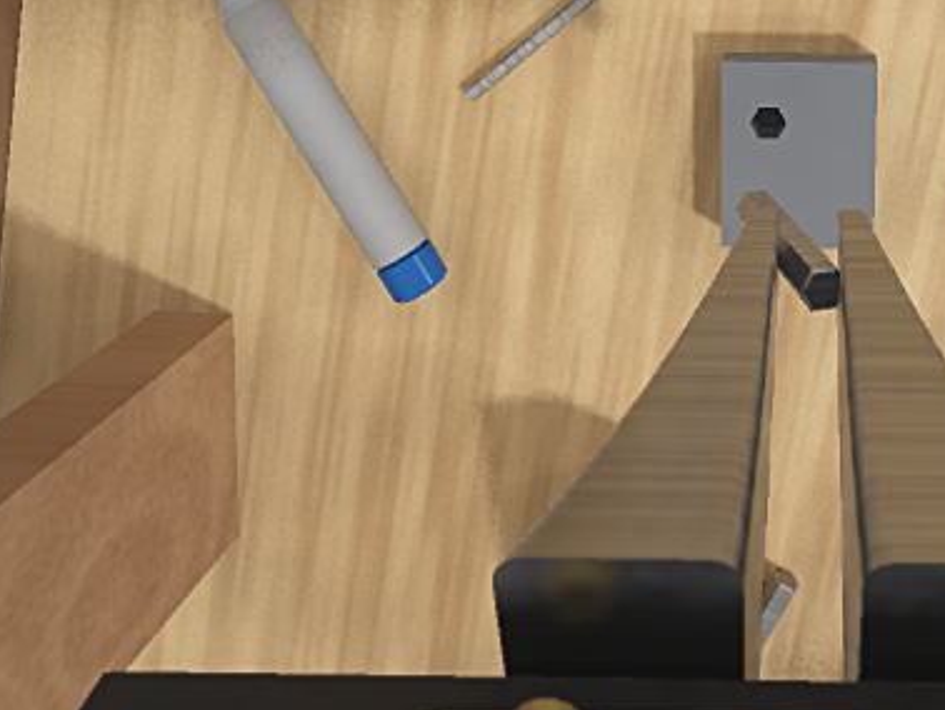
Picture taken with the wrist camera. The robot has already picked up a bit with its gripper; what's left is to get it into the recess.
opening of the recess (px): (768, 123)
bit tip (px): (754, 207)
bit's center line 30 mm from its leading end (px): (816, 280)
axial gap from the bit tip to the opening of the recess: 38.8 mm
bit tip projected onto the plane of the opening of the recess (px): (766, 136)
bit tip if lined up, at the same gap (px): (757, 191)
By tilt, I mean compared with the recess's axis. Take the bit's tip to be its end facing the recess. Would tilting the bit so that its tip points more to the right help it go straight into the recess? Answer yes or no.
yes
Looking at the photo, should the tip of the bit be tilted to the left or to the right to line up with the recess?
To the right.
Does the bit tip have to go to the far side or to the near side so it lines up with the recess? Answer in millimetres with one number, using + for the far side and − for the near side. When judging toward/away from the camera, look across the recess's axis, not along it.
-2.8
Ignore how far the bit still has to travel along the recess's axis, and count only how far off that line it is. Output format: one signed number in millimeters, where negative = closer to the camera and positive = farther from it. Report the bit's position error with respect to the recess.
2.8
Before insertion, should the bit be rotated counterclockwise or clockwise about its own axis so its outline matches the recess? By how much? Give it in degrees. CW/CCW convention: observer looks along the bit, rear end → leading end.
0 degrees
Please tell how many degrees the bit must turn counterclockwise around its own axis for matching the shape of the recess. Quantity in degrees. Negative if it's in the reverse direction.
0
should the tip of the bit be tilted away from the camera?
no
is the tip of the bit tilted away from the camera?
yes
